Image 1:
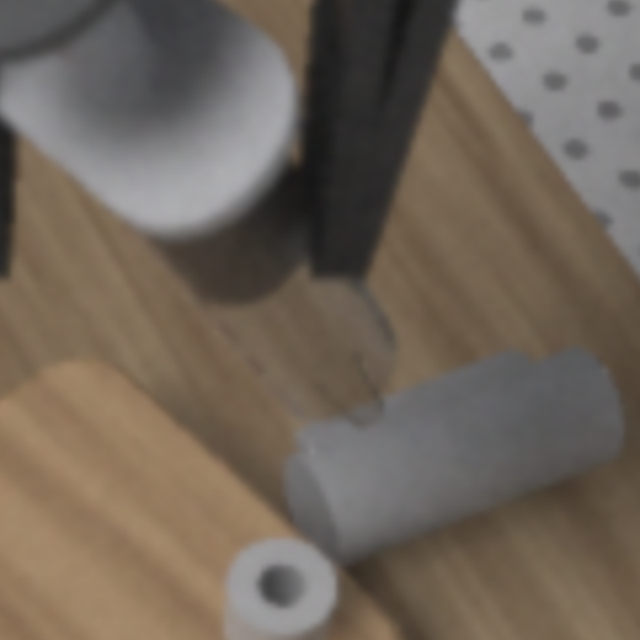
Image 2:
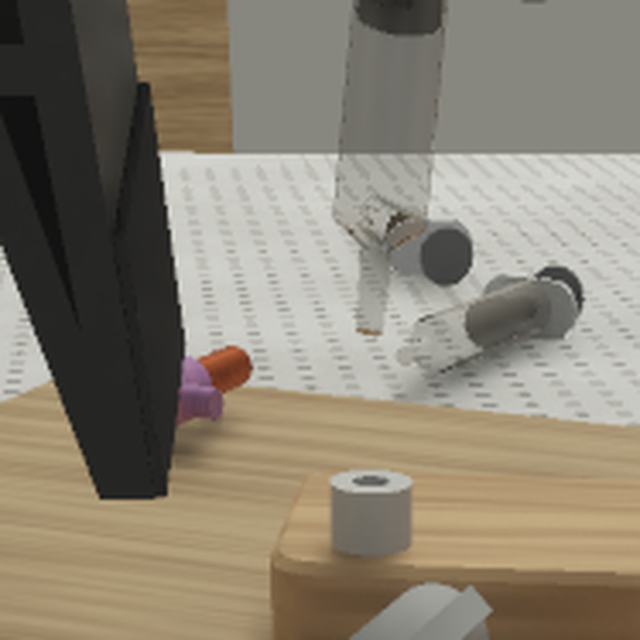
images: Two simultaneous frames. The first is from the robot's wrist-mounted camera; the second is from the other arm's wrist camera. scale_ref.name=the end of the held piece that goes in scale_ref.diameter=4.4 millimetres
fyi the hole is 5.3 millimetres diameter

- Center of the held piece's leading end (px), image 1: (366, 410)
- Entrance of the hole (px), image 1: (281, 585)
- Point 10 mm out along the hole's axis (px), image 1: (289, 537)
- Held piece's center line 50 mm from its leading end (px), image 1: (191, 165)
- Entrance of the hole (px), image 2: (371, 481)
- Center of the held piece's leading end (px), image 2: (369, 332)
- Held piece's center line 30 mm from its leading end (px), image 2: (391, 91)
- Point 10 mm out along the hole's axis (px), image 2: (370, 408)
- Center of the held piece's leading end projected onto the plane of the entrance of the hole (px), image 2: (370, 501)
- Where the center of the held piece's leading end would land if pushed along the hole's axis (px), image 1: (341, 529)
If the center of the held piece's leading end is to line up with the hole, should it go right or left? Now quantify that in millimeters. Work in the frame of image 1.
Left, 5 mm
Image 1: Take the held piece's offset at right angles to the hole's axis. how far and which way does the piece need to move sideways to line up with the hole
5 mm left
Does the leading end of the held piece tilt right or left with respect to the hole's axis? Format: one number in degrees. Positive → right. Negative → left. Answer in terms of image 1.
18
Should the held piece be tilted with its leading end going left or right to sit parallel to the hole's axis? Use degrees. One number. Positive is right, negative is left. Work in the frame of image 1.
-18
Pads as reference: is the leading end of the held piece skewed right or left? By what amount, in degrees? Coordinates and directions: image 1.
Right, 21 degrees
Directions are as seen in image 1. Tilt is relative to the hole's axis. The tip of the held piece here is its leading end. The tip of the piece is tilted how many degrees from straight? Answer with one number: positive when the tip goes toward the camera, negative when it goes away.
-19°
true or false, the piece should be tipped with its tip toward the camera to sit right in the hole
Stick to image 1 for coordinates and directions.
true
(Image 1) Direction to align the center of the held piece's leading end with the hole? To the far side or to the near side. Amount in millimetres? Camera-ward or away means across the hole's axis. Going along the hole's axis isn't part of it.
Near side, 8 mm
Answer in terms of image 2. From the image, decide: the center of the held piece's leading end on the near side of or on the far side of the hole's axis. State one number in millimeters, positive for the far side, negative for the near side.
-10
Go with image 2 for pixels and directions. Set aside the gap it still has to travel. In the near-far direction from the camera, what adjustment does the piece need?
Move it farther from the camera.
